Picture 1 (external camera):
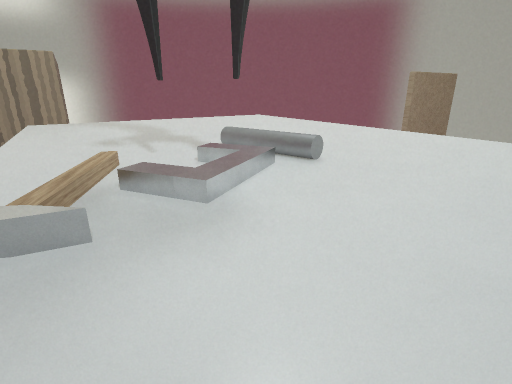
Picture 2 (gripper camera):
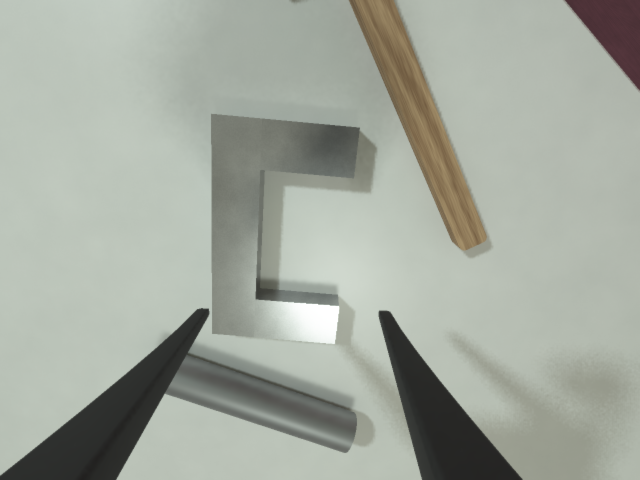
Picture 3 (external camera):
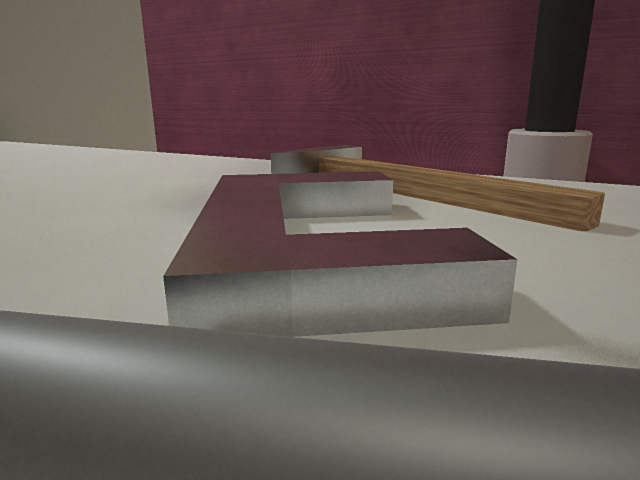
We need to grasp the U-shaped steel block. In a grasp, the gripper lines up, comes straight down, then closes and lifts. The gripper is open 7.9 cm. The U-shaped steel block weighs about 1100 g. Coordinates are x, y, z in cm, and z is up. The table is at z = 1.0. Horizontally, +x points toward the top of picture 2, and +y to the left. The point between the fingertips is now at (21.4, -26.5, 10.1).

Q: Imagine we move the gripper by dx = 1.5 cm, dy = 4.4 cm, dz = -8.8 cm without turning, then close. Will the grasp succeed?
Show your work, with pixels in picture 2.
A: Open fingertips: (183, 229) and (297, 230)
Their height above the table: 0.3 cm
Way in: clear.
The fingers overlap it by 1.5 cm from their tips.
Width at the pads: 2.9 cm
Once gripped, the pads press on it about 5° from head-on.
Weight: about 1100 g
Center of mass: (266, 234), 2.1 cm horizontally from the middle of where it's gripped
The pads can hold that.
Answer: Yes
